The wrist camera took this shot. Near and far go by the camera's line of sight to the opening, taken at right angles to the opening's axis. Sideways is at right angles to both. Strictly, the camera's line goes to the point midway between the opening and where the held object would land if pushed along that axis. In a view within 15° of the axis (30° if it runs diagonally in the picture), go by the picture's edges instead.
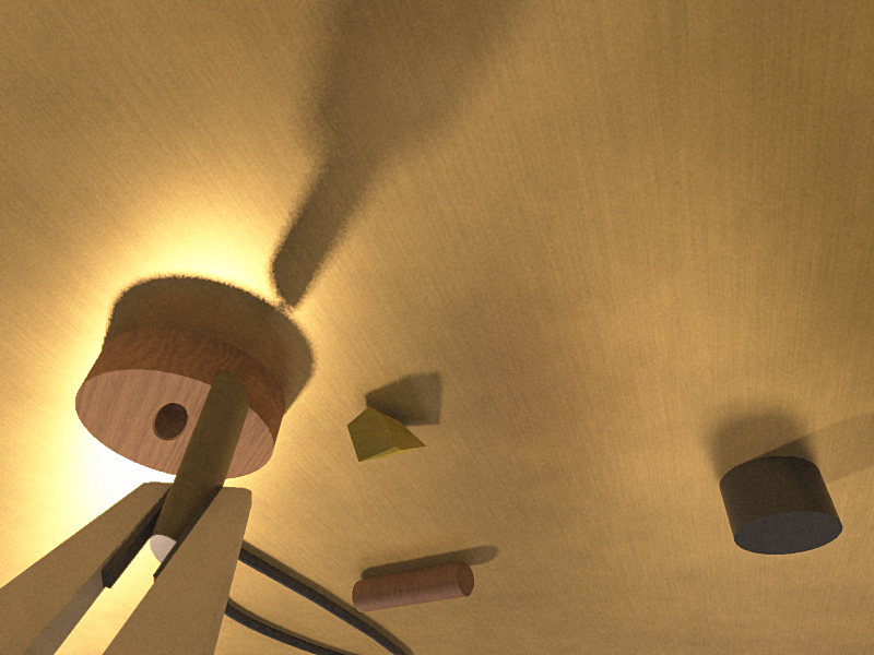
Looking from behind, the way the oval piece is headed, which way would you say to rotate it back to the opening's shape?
Clockwise.
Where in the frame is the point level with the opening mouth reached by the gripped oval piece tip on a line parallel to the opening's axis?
(234, 387)
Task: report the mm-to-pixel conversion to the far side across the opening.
1.7
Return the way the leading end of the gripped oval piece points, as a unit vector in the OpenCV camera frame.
[0.05, -0.71, 0.70]
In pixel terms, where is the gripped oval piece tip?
(232, 394)
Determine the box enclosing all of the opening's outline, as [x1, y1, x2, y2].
[154, 404, 187, 439]
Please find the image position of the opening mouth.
(170, 422)
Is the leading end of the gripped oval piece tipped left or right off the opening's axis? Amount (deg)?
0°
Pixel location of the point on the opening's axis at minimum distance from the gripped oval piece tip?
(167, 429)
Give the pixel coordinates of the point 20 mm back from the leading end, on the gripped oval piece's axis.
(210, 455)
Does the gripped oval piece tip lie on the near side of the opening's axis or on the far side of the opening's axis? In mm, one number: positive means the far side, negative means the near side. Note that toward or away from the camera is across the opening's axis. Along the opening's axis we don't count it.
-29
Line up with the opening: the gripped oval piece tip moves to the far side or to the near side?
Far side
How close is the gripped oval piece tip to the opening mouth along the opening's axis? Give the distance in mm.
3 mm
